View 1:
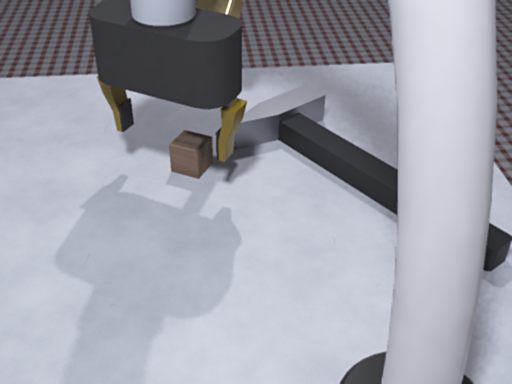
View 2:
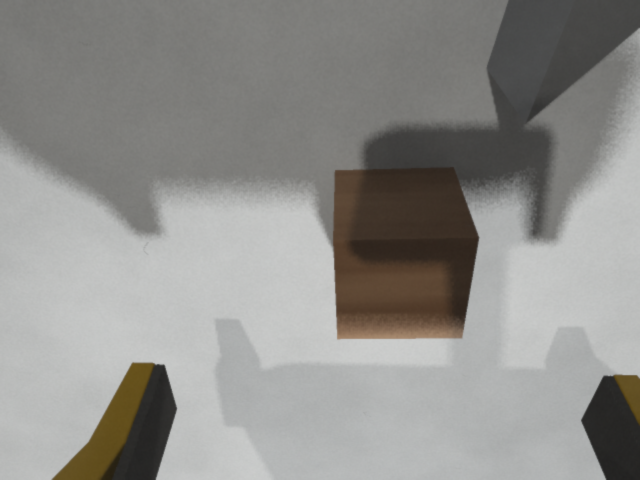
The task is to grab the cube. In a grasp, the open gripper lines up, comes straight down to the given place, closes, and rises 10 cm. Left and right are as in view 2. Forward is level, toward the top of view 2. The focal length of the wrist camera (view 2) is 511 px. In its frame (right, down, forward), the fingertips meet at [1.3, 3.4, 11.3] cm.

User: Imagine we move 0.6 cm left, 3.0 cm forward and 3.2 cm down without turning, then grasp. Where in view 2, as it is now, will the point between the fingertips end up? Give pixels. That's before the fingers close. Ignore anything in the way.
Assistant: [354, 197]

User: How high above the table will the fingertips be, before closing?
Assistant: 0.6 cm

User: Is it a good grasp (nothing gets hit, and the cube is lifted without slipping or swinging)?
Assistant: Yes

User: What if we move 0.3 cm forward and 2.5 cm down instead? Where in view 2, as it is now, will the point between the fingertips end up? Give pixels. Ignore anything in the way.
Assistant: [373, 302]

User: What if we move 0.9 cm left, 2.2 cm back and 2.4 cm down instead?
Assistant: [338, 369]

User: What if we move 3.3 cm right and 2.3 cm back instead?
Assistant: [507, 454]

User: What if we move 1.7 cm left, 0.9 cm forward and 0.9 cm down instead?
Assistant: [303, 333]

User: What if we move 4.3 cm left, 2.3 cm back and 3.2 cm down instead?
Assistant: [221, 346]
